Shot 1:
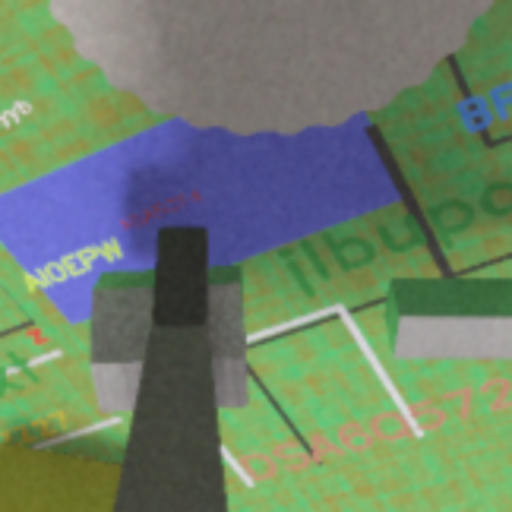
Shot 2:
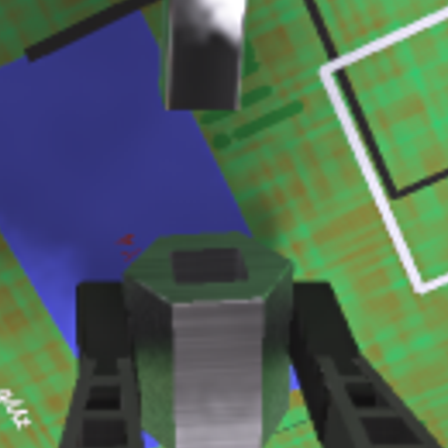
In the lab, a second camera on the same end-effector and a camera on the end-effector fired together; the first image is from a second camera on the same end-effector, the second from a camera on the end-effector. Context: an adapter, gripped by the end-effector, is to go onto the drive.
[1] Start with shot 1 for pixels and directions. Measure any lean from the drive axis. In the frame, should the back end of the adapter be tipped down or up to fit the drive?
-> up
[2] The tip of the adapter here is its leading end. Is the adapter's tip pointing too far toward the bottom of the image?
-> No
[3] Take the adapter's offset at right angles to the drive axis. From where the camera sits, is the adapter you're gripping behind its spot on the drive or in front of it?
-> Behind
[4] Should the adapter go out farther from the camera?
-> No
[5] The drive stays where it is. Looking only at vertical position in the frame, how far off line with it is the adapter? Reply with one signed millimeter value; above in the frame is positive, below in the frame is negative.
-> -3 mm
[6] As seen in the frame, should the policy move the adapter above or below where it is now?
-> Above
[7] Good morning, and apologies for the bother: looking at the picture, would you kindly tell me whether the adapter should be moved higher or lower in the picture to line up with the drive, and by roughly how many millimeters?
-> Higher, by 3 mm
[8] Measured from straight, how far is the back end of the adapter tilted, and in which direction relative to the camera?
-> 2°, away from the camera
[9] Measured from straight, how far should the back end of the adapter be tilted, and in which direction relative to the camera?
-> 2°, toward the camera
